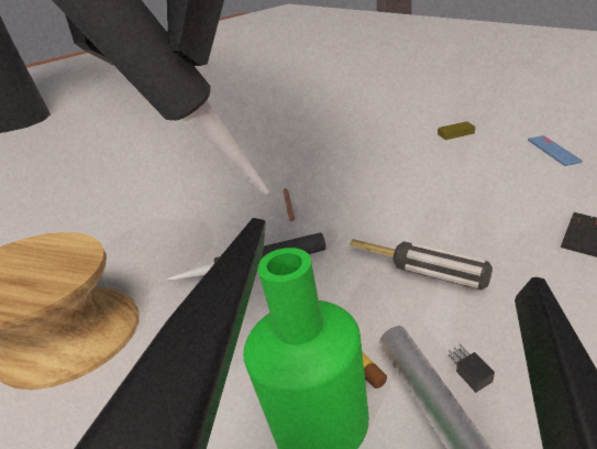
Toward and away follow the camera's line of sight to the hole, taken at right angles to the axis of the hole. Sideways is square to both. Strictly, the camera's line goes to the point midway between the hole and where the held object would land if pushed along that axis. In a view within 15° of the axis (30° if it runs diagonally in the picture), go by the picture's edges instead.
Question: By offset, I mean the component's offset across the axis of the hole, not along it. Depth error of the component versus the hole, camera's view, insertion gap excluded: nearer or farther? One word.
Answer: nearer
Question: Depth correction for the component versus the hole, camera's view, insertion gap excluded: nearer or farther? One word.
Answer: farther
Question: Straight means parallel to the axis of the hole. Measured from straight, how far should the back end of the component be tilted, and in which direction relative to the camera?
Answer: 2°, away from the camera
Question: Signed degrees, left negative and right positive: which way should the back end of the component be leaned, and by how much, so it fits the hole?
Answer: +25°
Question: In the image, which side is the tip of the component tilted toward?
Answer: Right
